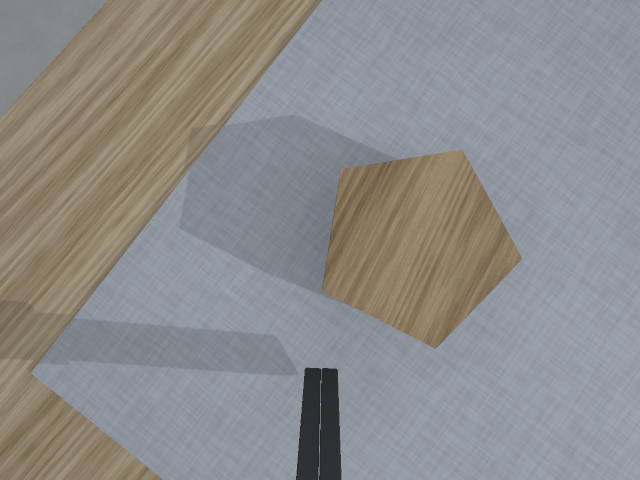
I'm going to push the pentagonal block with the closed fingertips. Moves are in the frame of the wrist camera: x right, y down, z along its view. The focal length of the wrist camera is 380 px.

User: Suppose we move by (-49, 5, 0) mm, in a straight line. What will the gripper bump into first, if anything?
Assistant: Nothing

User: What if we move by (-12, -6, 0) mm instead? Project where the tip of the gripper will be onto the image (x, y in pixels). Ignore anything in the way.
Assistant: (286, 362)

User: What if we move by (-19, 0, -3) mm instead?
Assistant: (267, 383)

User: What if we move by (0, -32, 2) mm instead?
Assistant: (321, 290)

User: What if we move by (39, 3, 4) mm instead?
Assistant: (427, 383)

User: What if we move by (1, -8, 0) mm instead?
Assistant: (322, 359)

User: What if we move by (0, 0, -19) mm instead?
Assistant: (321, 404)
